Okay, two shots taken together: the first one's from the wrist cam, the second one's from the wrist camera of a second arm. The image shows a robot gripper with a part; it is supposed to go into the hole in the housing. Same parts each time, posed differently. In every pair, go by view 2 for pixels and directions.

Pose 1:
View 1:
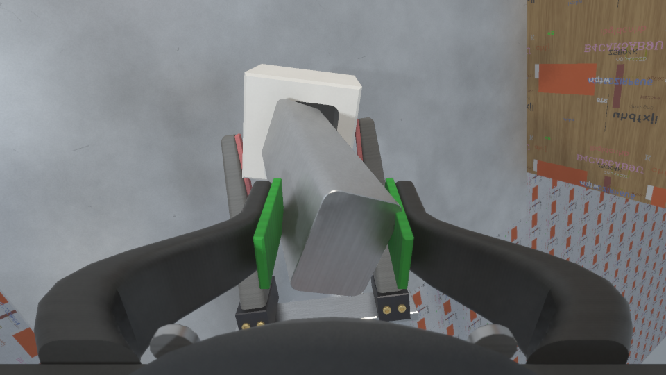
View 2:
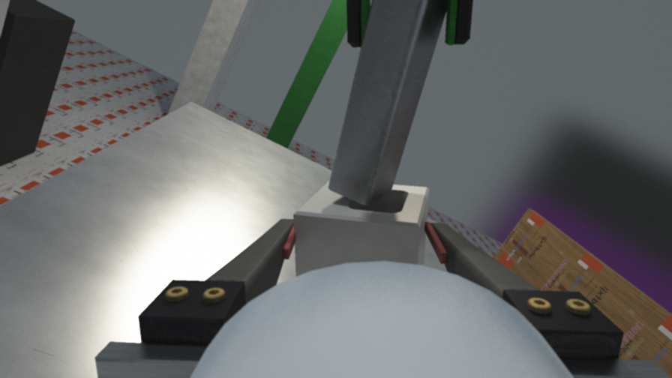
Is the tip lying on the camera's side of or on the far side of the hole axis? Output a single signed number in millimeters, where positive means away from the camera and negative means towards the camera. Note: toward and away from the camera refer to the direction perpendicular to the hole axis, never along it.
3.0

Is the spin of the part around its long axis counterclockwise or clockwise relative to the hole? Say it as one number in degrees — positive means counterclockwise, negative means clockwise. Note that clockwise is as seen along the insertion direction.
-14

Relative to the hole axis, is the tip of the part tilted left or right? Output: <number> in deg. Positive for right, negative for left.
-13

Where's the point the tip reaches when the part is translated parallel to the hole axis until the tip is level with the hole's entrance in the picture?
[360, 196]

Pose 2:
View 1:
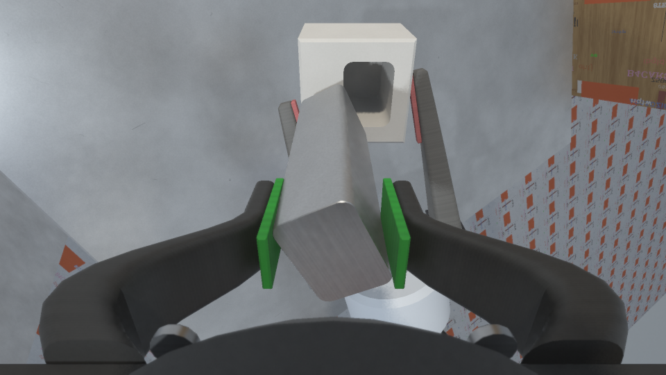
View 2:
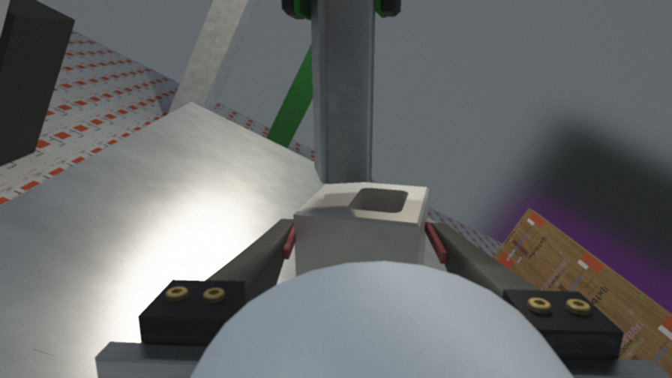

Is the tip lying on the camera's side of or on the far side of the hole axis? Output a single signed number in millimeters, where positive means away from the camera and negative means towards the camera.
-3.5

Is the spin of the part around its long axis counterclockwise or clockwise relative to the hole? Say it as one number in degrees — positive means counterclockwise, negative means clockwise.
26

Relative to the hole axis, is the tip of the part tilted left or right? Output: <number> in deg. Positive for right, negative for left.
0

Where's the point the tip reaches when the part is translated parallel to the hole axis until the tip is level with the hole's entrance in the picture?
[341, 201]

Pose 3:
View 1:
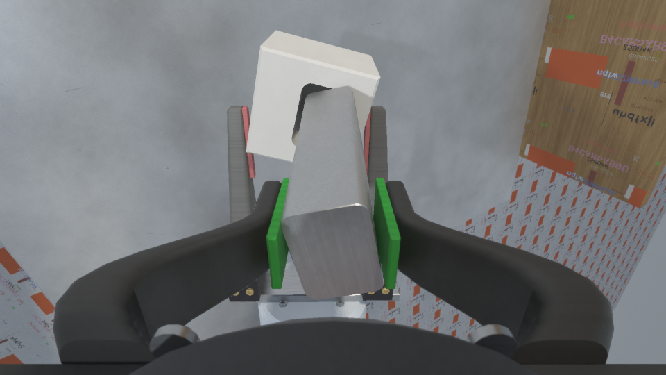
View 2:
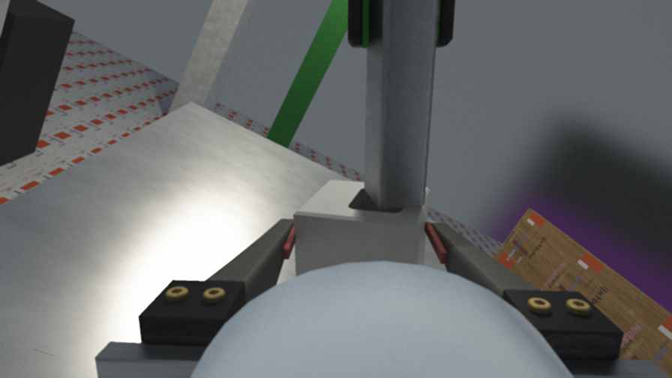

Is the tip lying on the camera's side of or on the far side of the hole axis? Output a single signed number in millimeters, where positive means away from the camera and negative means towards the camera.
1.2

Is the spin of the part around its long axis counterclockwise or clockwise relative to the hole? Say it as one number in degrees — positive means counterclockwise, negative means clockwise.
26

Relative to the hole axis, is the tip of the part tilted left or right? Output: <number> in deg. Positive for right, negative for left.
0

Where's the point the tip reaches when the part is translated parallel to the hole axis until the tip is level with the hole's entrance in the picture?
[392, 198]
